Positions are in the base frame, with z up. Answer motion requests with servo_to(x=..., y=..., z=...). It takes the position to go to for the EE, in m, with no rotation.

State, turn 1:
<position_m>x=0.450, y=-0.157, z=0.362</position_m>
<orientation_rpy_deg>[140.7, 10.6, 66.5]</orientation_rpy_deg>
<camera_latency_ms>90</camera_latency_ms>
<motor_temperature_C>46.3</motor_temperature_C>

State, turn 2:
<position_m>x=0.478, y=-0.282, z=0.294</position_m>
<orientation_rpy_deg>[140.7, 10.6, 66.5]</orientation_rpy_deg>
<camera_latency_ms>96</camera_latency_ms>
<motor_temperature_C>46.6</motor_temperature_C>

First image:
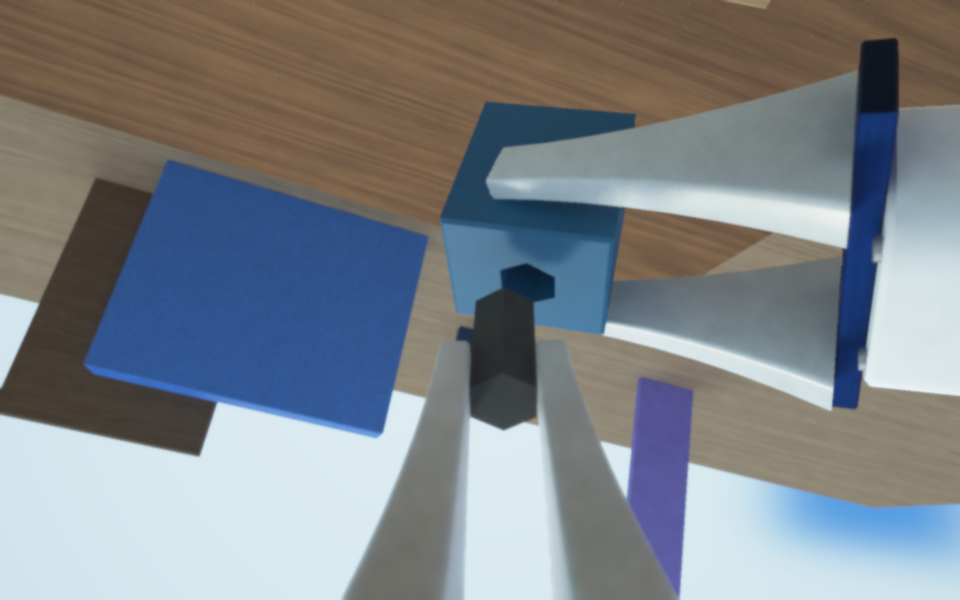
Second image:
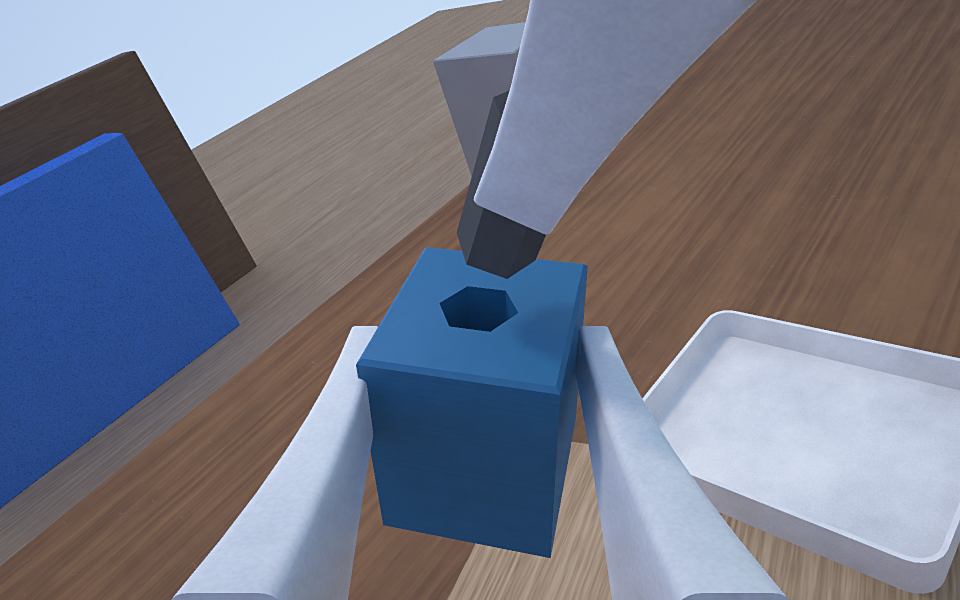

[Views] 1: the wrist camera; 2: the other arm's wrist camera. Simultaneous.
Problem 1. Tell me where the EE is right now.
x=0.478, y=-0.282, z=0.294

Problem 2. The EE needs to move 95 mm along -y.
servo_to(x=0.478, y=-0.377, z=0.294)
